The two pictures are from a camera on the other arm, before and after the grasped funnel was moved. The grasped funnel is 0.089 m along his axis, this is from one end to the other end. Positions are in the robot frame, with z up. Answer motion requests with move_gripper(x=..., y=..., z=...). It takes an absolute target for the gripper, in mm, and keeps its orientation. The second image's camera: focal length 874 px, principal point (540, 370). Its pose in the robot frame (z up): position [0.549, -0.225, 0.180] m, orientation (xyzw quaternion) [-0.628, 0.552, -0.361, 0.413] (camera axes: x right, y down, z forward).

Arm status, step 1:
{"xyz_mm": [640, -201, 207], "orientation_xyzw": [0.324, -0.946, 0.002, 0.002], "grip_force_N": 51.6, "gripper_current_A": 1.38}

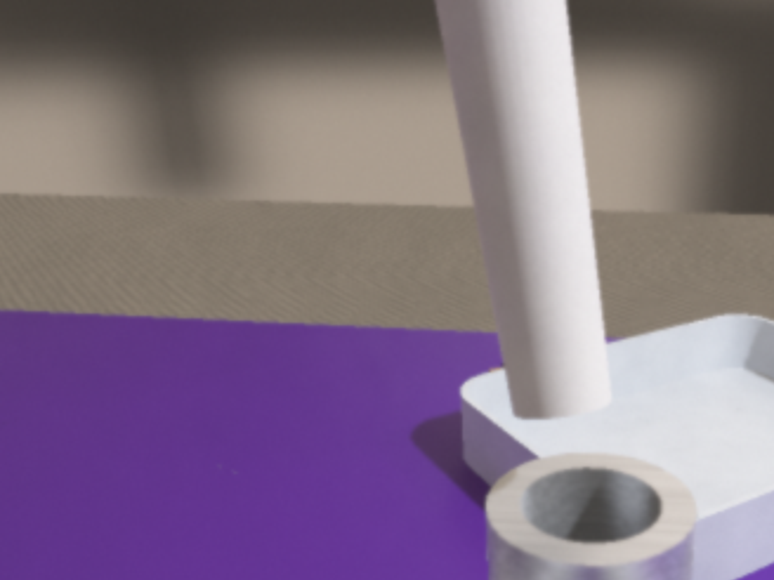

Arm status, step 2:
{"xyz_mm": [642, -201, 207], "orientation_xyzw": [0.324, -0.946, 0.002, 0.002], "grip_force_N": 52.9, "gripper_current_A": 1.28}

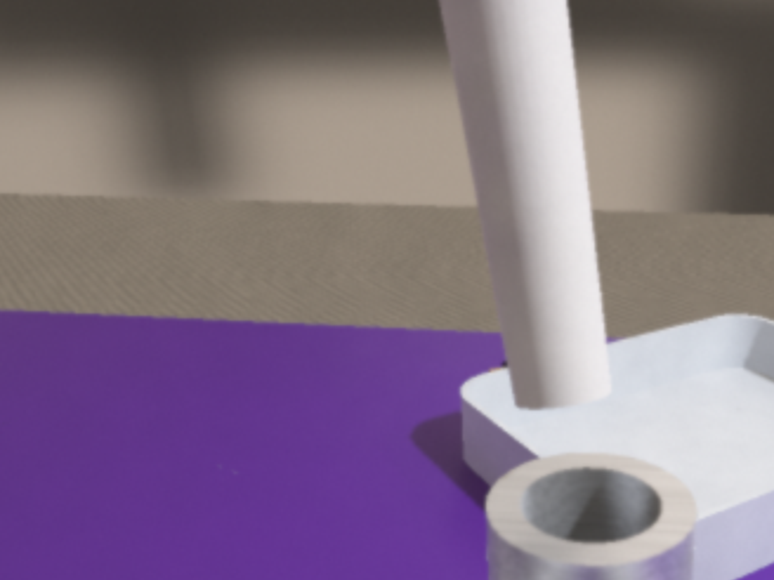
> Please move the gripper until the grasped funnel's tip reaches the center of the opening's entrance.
move_gripper(x=638, y=-204, z=198)
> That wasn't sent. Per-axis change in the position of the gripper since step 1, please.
[2, 0, 0]
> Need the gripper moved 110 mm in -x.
move_gripper(x=532, y=-201, z=207)
